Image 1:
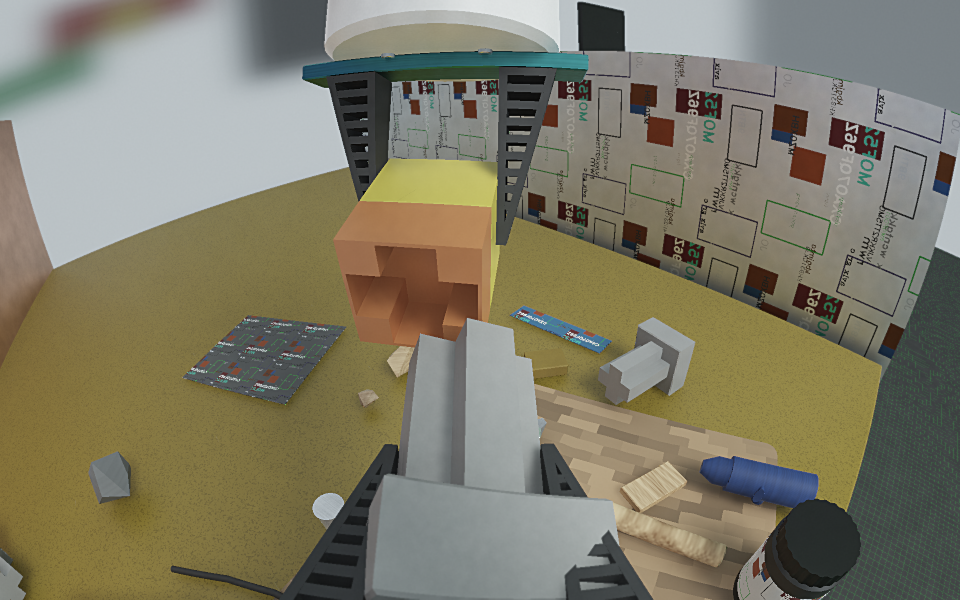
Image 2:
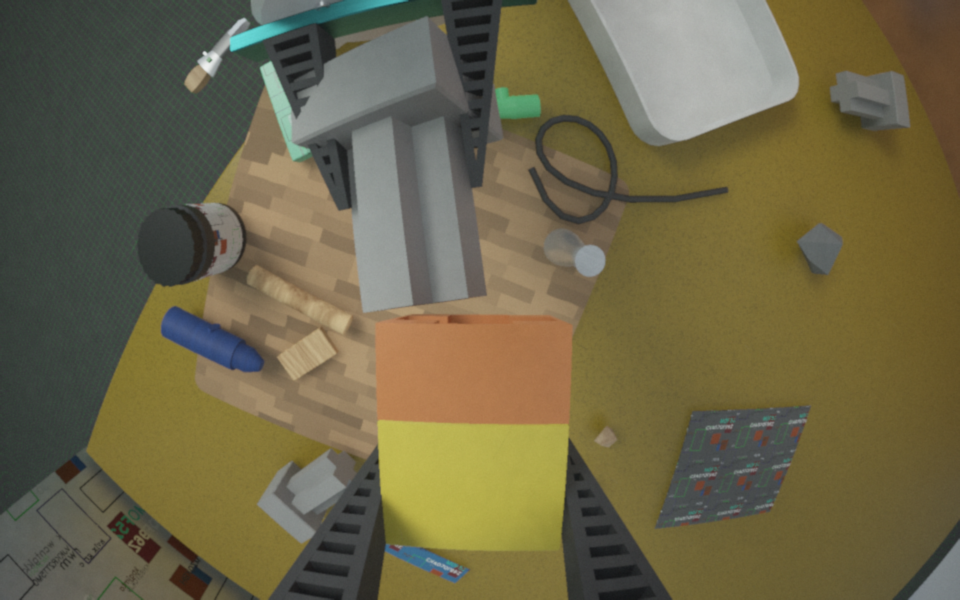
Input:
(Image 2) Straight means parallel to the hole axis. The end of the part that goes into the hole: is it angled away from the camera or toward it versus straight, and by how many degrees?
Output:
Toward the camera, 2°
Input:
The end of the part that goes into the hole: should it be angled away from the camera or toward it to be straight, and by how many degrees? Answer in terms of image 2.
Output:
Away from the camera, 2°
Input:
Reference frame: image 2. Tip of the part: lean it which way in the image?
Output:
Left
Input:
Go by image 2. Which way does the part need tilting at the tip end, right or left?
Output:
Left
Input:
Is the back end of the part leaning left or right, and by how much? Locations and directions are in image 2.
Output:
Left, 8°
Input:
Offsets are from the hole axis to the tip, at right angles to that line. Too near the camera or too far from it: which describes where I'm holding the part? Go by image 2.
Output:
Too far from it.
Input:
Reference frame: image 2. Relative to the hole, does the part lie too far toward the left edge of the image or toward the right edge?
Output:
It lies too far toward the left edge.
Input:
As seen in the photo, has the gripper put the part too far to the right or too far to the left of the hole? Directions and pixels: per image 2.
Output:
It has put it too far to the left.
